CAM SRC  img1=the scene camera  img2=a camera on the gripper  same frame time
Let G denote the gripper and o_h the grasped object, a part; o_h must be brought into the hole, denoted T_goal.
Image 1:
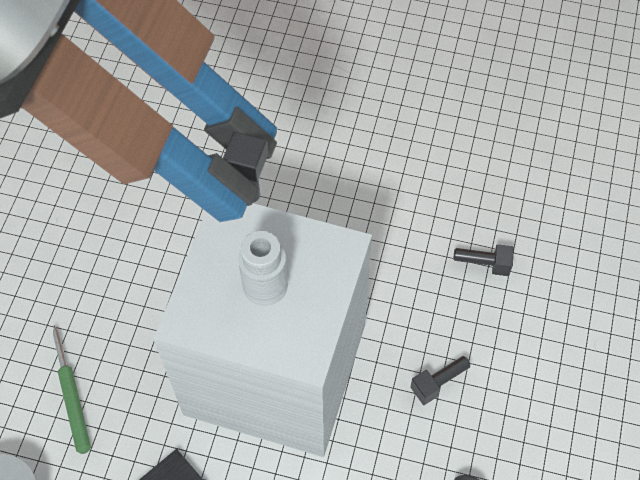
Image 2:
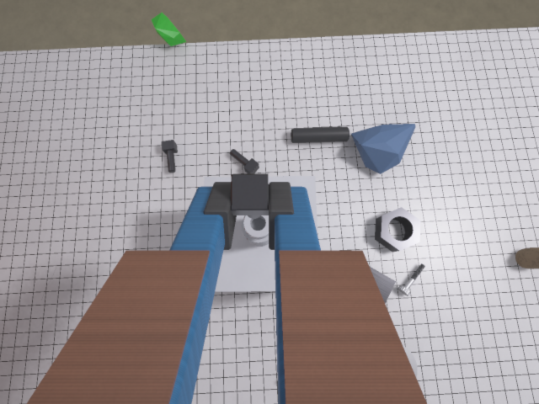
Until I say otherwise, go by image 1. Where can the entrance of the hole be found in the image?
(260, 247)
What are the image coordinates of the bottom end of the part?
(250, 195)
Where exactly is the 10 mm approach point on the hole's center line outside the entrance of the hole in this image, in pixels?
(259, 236)
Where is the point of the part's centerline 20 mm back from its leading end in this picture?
(247, 169)
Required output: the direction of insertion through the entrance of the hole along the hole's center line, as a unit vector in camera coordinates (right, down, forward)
[0.00, 0.47, 0.88]
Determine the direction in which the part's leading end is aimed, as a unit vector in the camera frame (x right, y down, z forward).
[0.00, 0.47, 0.88]
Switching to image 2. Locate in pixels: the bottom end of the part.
(254, 210)
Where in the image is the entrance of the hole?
(257, 222)
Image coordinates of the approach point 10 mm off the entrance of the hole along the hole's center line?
(257, 220)
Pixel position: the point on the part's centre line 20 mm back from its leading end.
(251, 200)
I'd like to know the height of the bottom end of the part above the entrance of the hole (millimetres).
44
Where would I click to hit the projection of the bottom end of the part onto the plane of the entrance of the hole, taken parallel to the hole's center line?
(257, 225)
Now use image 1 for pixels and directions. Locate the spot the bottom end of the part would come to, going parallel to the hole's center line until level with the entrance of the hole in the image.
(257, 246)
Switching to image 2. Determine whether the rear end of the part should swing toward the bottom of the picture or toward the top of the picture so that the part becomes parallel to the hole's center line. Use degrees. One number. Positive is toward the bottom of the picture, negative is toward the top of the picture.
0
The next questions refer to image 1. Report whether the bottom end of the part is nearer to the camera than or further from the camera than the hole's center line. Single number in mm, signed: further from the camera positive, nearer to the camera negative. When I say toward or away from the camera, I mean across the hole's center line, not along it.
1
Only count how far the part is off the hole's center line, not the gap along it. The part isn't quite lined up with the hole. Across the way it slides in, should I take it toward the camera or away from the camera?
toward
